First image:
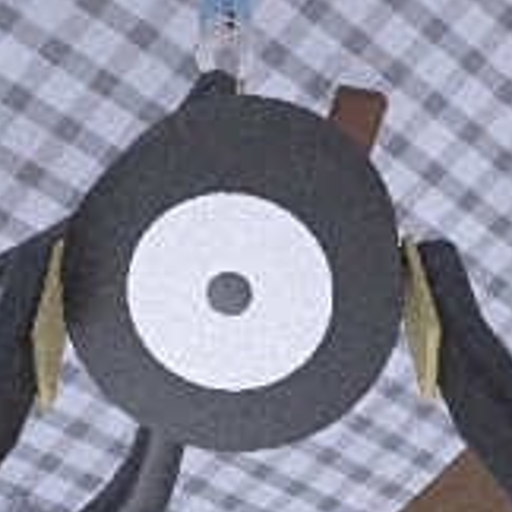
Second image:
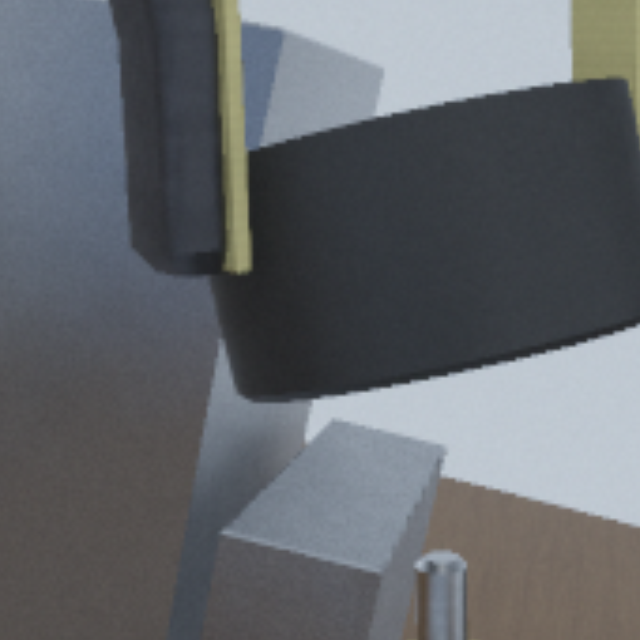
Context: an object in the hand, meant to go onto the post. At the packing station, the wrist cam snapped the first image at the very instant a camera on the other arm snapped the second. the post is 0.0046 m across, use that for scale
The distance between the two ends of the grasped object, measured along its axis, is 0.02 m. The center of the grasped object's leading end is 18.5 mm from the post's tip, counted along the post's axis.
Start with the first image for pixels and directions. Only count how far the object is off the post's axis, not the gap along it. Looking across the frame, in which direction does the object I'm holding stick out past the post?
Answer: To the right.
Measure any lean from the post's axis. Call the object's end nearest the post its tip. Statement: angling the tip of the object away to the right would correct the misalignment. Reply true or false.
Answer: false
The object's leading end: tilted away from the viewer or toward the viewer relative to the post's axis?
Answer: away
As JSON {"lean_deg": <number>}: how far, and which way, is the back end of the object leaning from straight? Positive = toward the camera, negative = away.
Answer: {"lean_deg": 11}
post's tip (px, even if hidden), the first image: [229, 185]
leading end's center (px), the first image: [245, 245]
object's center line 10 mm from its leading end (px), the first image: [237, 268]
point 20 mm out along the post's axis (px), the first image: [230, 252]
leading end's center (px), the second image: [455, 349]
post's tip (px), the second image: [441, 556]
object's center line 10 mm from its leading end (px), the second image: [429, 235]
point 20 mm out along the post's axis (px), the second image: [437, 334]
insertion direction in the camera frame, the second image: [0.02, 0.91, 0.42]
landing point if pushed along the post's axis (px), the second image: [458, 551]
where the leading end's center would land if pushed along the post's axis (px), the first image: [243, 184]
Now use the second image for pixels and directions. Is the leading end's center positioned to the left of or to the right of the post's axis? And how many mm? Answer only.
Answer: 1.5 mm right
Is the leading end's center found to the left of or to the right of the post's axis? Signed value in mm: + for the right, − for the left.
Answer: 1.5
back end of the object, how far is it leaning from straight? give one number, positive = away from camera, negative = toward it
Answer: +6°
